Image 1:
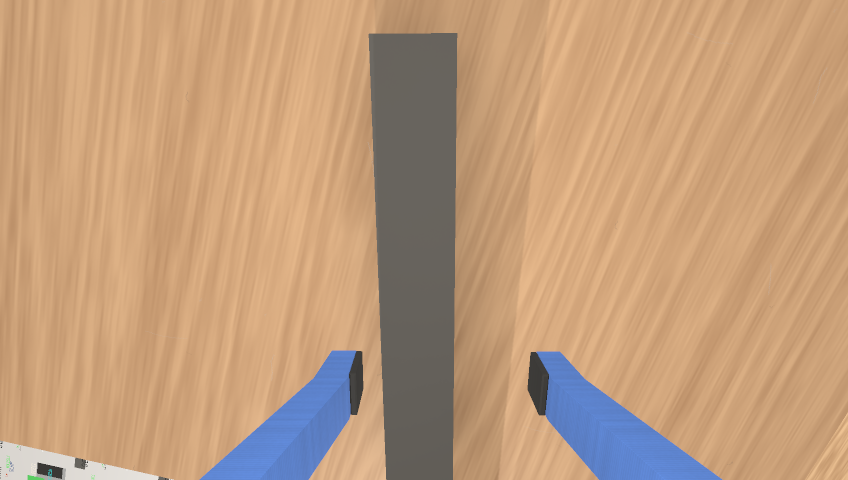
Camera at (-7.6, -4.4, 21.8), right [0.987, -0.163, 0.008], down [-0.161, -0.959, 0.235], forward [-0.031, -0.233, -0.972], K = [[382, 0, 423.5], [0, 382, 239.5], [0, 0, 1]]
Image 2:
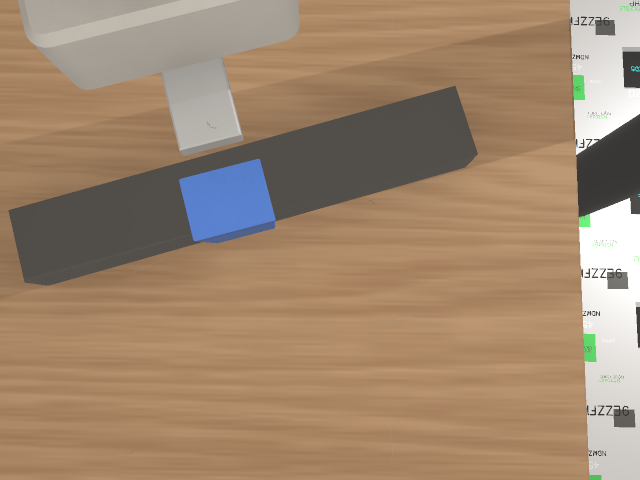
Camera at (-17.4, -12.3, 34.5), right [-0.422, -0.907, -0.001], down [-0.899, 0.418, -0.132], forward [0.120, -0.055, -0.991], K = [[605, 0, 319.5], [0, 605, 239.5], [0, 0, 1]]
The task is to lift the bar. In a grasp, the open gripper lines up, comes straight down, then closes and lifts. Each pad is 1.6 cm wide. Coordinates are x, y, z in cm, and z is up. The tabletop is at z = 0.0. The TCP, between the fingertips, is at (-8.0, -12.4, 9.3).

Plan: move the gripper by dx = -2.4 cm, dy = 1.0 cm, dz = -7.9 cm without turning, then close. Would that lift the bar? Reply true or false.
false

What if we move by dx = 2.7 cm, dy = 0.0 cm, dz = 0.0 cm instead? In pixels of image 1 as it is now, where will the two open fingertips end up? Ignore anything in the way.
(436, 358) and (602, 359)

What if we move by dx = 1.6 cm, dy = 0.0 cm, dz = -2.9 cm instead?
(408, 327) and (546, 327)

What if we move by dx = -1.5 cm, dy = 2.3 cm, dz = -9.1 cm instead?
(353, 251) and (456, 252)

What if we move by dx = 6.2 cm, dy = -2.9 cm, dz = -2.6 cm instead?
(520, 373) and (656, 374)
